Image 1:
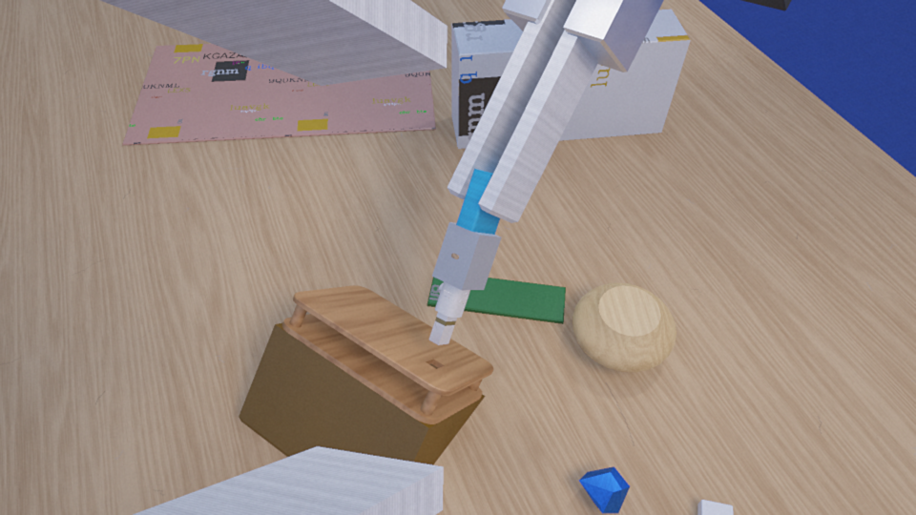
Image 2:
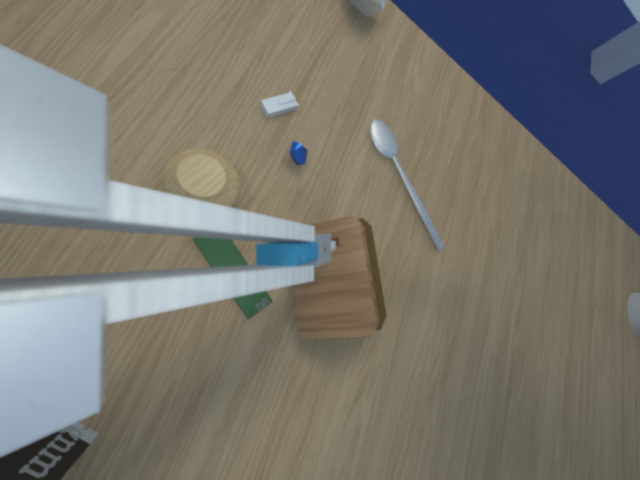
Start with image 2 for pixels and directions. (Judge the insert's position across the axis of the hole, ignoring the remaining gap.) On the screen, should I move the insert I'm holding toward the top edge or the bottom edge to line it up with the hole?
top

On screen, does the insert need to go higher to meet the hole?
Yes

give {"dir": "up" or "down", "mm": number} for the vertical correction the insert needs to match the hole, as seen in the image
{"dir": "up", "mm": 2.3}

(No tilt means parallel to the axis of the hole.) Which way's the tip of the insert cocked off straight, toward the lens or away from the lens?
Away

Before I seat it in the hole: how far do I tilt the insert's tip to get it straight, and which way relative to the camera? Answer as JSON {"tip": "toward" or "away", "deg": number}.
{"tip": "toward", "deg": 2.2}

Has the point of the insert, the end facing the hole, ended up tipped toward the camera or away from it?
Away from it

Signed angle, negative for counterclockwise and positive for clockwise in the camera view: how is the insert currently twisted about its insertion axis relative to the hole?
9.8°

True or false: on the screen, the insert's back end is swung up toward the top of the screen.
False

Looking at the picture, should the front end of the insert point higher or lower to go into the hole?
lower
